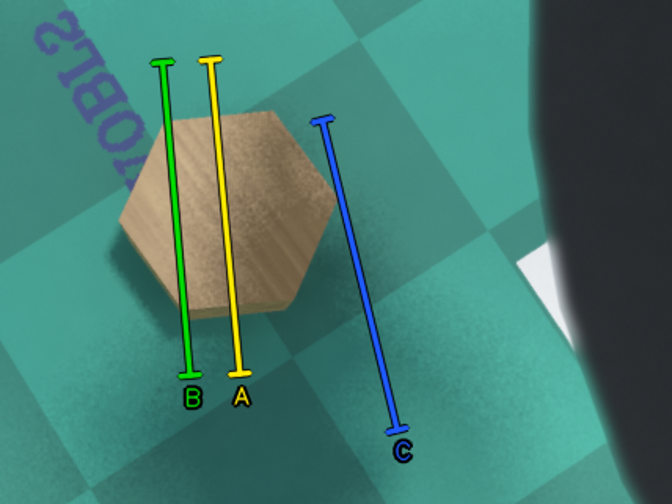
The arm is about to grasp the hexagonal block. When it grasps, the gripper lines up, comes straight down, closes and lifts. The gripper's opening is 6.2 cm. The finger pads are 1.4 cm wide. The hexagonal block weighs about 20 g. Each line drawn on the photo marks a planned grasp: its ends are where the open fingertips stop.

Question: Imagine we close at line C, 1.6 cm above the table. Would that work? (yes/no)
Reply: no
